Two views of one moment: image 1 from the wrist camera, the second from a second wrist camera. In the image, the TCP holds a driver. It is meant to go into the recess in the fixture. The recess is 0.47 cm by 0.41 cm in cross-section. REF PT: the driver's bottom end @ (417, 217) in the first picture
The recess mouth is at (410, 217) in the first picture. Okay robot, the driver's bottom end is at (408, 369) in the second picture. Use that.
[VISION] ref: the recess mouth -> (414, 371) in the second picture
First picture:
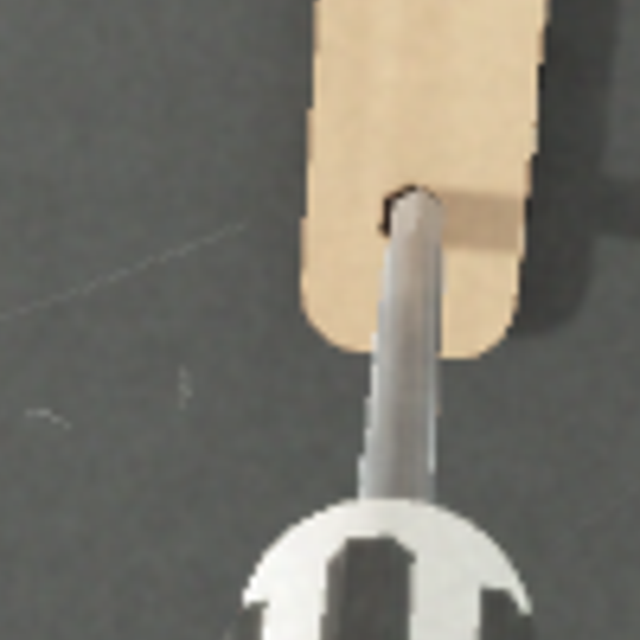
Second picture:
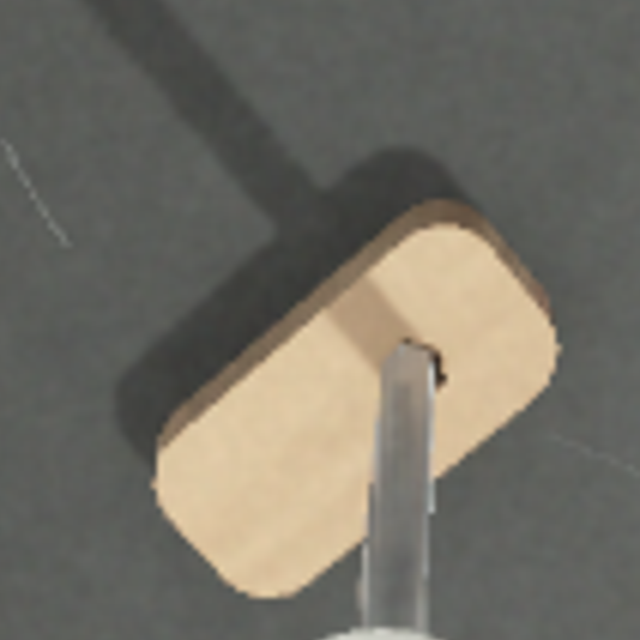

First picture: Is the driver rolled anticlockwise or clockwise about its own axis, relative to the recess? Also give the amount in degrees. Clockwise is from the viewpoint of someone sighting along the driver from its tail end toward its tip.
0°
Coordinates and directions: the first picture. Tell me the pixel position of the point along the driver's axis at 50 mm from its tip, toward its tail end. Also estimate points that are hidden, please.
(396, 482)
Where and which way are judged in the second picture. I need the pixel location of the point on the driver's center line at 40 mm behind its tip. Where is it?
(395, 558)
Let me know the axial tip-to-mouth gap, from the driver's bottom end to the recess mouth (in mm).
0.3 mm
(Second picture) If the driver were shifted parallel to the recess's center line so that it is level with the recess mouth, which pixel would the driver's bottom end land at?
(408, 367)
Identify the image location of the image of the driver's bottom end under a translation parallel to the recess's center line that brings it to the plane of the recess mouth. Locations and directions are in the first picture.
(417, 216)
